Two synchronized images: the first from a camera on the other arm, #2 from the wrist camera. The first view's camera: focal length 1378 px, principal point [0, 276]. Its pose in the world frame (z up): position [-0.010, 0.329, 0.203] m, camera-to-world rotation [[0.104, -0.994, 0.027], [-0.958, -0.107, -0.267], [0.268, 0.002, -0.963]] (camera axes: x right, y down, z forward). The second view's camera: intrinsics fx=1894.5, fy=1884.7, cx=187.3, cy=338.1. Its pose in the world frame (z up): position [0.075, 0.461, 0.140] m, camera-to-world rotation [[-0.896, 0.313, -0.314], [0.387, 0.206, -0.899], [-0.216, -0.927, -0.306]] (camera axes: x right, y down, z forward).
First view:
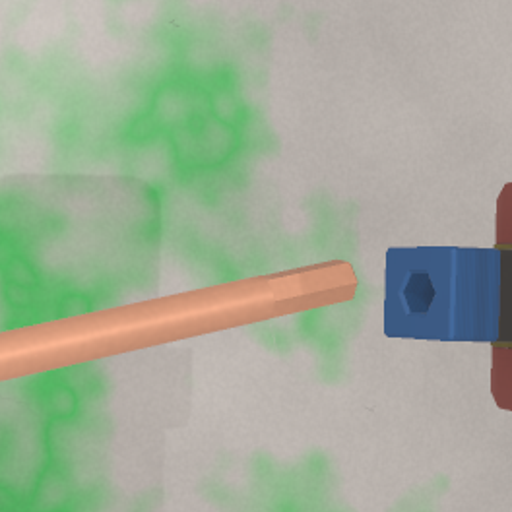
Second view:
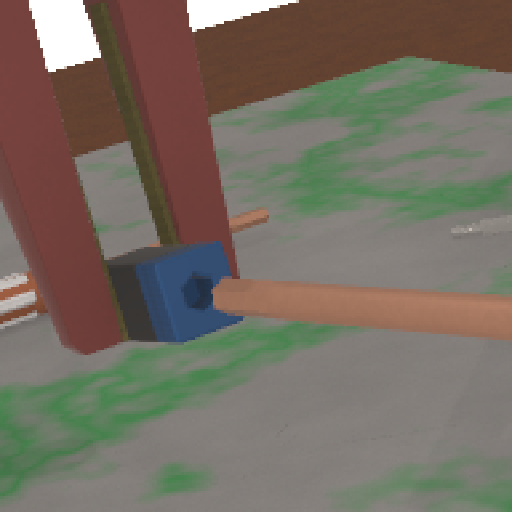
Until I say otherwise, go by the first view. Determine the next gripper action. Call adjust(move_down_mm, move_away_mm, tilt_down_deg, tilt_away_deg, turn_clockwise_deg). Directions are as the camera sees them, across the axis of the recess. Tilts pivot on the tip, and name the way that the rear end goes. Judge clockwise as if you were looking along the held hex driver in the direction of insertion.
adjust(1.2, -0.1, -13, -8, -7)

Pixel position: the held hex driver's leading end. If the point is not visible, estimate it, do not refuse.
[347, 278]

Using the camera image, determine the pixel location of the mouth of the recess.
[416, 292]

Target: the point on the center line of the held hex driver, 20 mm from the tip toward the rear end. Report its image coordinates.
[175, 317]

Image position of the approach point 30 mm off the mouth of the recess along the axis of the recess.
[179, 285]

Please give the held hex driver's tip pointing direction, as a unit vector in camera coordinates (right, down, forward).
[0.93, -0.19, 0.30]

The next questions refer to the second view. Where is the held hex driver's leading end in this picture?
[224, 295]

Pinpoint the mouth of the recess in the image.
[200, 292]

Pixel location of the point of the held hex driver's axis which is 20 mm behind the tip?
[338, 304]

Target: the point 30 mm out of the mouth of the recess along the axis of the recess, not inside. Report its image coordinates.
[313, 290]

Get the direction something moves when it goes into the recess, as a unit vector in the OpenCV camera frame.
[-0.41, -0.02, 0.91]

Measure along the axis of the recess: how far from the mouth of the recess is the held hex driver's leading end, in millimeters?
9.3 mm

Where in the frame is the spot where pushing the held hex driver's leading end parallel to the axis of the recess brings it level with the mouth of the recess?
[192, 296]

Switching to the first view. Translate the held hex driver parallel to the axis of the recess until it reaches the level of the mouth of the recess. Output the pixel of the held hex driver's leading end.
[416, 281]

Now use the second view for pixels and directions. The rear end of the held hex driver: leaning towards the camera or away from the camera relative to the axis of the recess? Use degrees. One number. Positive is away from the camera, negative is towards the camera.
15

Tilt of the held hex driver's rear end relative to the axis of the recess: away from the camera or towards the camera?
Away
